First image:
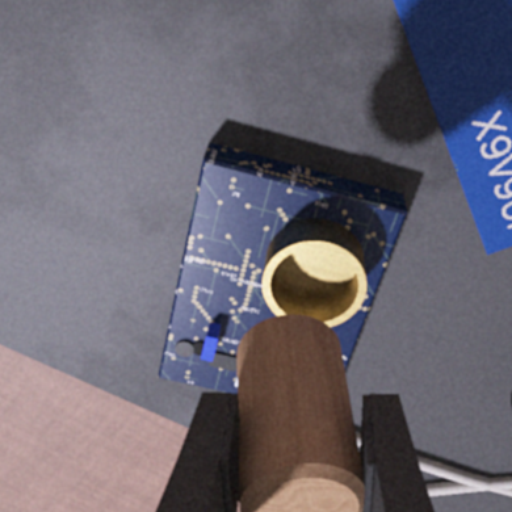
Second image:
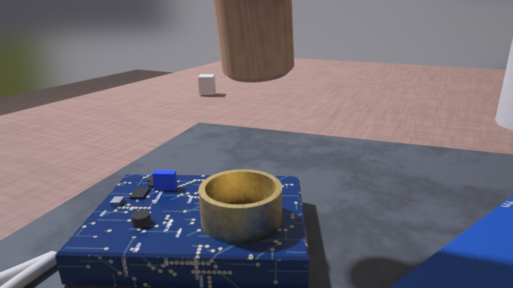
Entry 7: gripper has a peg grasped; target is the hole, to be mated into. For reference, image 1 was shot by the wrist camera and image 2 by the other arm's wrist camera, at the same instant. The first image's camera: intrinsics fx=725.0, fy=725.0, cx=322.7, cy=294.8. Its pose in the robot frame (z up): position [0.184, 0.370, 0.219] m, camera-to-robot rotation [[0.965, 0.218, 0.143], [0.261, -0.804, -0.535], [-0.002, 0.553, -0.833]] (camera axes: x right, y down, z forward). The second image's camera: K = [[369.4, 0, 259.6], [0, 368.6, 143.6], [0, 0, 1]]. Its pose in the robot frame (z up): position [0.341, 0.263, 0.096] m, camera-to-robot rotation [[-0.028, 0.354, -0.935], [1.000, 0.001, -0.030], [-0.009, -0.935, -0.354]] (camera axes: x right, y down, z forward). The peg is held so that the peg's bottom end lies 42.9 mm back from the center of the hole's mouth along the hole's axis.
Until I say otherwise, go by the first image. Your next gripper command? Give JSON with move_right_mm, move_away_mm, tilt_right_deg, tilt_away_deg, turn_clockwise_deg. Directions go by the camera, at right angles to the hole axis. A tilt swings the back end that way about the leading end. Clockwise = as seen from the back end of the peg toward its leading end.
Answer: {"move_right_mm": 6.4, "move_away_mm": 8.8, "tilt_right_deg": -6, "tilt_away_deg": -5, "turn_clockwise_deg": 0}
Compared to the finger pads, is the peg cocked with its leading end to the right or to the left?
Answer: Left
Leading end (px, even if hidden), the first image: (288, 348)
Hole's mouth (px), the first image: (314, 286)
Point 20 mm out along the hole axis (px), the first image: (313, 324)
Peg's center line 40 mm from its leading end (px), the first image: (301, 477)
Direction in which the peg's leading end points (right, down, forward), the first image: [-0.10, -0.63, 0.77]
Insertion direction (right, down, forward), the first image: [0.00, -0.55, 0.83]
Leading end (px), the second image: (258, 72)
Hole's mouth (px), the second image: (240, 186)
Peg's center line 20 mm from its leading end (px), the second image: (253, 16)
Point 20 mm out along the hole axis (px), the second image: (239, 138)
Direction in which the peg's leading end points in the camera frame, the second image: [0.08, 0.88, 0.47]
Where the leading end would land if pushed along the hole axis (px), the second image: (259, 177)
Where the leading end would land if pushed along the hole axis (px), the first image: (294, 261)
